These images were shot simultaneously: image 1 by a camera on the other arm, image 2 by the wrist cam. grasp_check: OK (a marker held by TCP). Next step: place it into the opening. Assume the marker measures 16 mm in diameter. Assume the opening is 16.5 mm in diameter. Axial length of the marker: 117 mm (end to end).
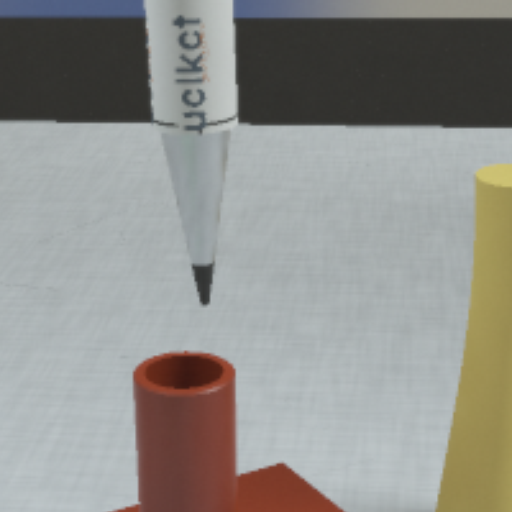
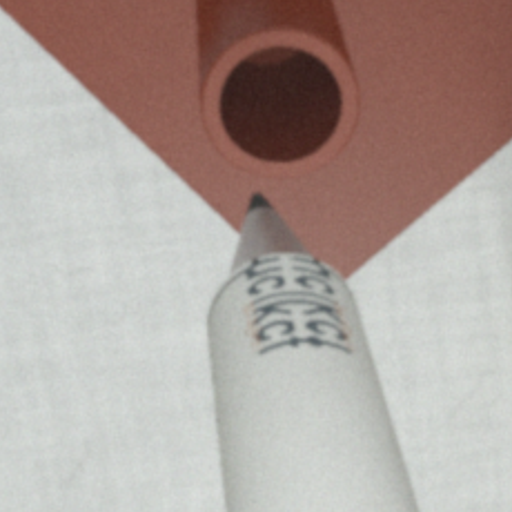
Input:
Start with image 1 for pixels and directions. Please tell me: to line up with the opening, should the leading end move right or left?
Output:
Left
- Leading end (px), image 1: (205, 304)
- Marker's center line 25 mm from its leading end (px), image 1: (198, 181)
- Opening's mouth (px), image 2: (280, 105)
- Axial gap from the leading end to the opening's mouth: 17.1 mm
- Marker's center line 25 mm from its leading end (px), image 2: (274, 280)
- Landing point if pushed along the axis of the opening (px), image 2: (251, 147)
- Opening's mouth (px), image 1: (183, 371)
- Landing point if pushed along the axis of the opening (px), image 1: (207, 382)
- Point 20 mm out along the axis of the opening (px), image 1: (180, 281)
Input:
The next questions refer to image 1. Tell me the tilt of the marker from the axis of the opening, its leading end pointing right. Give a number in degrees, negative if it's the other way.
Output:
1
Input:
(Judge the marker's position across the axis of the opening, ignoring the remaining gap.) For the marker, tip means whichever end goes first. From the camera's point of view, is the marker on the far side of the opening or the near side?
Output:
The near side
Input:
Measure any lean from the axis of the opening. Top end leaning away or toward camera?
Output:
away
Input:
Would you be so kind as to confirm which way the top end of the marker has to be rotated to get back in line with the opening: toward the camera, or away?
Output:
Toward
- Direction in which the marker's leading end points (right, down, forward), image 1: [0.05, 0.92, 0.38]
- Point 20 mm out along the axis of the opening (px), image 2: (290, 162)
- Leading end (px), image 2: (257, 198)
